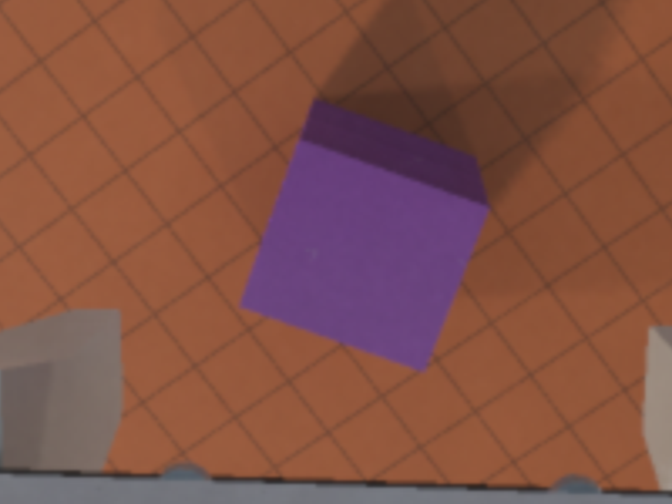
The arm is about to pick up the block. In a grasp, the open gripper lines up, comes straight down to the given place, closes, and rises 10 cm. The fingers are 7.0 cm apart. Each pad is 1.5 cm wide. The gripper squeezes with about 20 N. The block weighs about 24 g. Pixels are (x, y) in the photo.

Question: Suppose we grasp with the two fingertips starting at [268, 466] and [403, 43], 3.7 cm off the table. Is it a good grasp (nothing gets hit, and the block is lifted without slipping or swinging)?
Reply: No.
